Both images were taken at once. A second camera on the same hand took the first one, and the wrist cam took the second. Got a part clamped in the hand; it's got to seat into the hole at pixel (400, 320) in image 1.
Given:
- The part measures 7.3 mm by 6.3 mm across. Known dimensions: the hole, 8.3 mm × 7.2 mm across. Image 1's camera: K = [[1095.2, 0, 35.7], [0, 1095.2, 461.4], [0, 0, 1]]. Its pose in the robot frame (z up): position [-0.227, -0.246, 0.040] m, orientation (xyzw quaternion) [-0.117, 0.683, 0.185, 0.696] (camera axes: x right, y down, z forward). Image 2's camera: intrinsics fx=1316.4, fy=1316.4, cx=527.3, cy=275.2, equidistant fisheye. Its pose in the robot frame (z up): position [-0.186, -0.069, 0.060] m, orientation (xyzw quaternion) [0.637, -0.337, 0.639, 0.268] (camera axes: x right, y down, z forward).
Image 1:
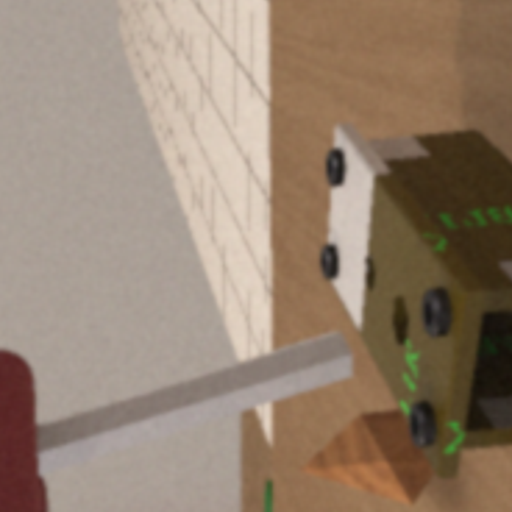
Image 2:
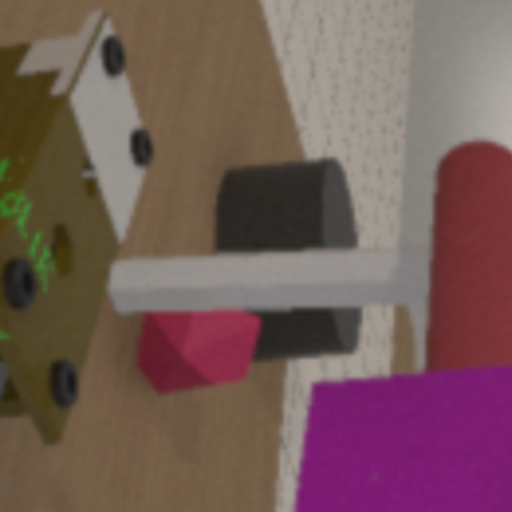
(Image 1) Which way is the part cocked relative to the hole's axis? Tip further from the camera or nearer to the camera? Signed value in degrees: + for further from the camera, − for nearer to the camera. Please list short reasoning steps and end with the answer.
If it were straight, the part would be seen about 76° from end-on
It's seen about 69° from end-on
Its tail end leans 76 - 69 = 7° nearer to the camera, so its tip points further from the camera
Final answer: +7
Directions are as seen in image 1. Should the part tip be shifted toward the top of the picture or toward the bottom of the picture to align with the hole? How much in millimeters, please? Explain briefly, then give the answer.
Tip at (341, 354), hole at (400, 320)
Gap along the axis ≈ 10.6 mm
Pushed straight in, it lands at (418, 346)
Its miss has a component of 27.5 px toward the bottom of the picture
Scale that way ≈ 7.02 px/mm
Offset = 27.5 / 7.02 = 3.9 mm
Final answer: up, 3.9 mm
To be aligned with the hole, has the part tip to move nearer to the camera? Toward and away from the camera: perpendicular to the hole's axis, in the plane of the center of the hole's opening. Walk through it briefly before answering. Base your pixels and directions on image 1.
Image 1: tip at (341, 354), hole at (400, 320)
Image 2: tip at (123, 285), hole at (62, 250)
Let g be the gap along the axis, d the offset away from image 1's camera, and s the offset downward in image 1
s ≈ 3.9 mm
In image 1 it looks 8.0 mm out along the axis: 0.96 g + 0.29 d = 8.0
In image 2 it looks 5.3 mm across the axis (down is positive): -0.92 d - 0.39 s = 5.3
Solving: g = 10.6 mm, d = -7.4 mm
Final answer: no
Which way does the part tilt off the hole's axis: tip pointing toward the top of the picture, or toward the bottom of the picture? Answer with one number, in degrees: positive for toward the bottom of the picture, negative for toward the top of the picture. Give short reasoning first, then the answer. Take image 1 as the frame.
Tip at (341, 354)
30 mm back along its center line: (139, 417)
If it were straight, that would be at (128, 373)
The difference has a component of 43.8 px toward the bottom of the picture
At about 7.16 px/mm, that's 43.8 / 7.16 = 6.1 mm
Its tail end leans asin(6.1 / 30) = 12° that way, so its tip points toward the top of the picture
Final answer: -12
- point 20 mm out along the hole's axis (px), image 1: (263, 333)
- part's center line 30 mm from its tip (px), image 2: (333, 278)
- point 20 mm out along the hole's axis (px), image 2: (201, 235)
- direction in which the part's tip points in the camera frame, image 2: [-0.96, 0.03, 0.27]
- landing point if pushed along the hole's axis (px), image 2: (48, 292)
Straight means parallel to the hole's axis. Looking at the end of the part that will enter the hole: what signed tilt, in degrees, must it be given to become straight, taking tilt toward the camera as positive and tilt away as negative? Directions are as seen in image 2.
14°
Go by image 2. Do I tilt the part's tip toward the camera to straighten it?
Yes.
